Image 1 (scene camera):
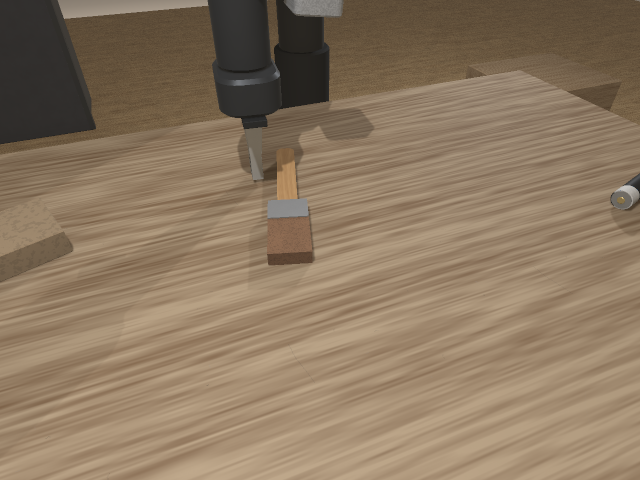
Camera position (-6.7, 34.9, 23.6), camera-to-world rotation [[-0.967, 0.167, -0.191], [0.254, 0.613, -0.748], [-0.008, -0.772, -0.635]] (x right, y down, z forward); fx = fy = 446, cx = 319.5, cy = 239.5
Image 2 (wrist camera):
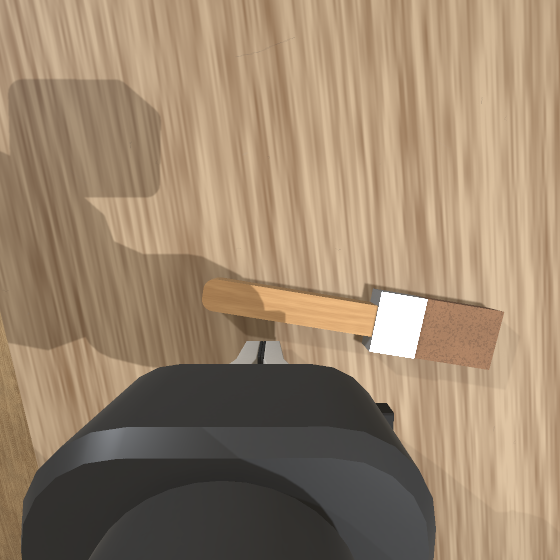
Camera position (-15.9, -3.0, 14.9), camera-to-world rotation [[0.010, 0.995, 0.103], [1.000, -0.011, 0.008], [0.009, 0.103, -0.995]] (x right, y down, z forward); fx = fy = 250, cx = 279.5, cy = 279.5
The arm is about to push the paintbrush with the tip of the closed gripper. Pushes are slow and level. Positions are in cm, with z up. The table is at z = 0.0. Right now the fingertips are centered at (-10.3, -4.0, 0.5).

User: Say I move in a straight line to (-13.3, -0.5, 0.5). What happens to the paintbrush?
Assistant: It slides, and turns clockwise by about 15° (seen from above).
